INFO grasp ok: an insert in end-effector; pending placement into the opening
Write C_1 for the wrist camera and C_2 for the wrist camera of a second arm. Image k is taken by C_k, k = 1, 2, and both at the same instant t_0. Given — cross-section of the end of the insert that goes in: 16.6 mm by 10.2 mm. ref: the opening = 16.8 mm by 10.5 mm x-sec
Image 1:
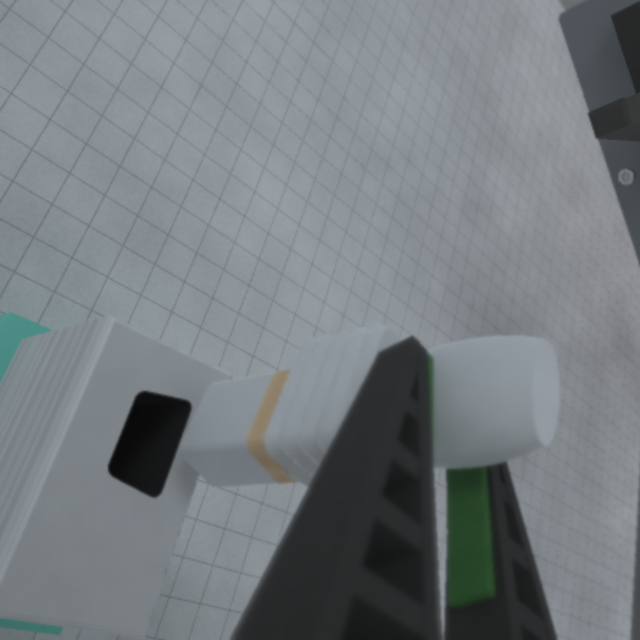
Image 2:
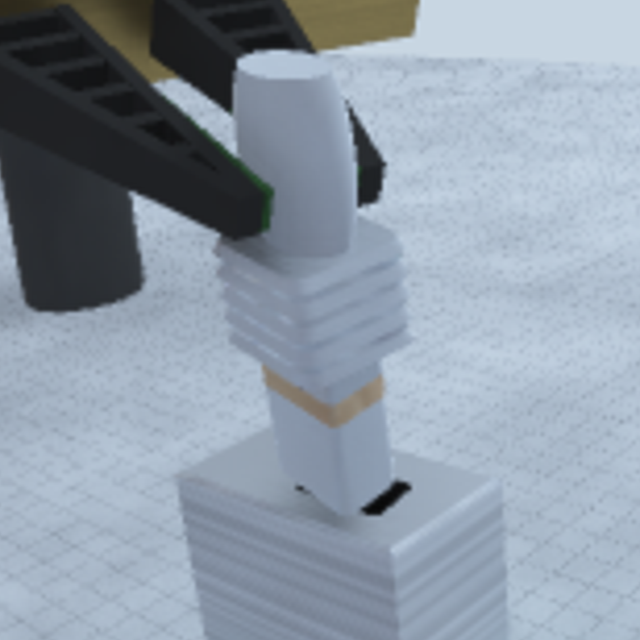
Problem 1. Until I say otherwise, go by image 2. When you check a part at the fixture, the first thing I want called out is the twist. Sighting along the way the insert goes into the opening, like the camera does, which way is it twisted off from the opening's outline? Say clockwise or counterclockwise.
clockwise

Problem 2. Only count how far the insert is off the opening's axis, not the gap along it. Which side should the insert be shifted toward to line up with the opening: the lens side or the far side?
the far side

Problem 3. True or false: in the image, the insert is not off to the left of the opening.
False

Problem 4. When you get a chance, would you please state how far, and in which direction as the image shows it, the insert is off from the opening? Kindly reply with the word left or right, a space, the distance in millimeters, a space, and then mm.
left 2.3 mm

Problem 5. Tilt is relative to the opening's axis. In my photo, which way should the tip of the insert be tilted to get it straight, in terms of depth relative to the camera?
Toward the camera
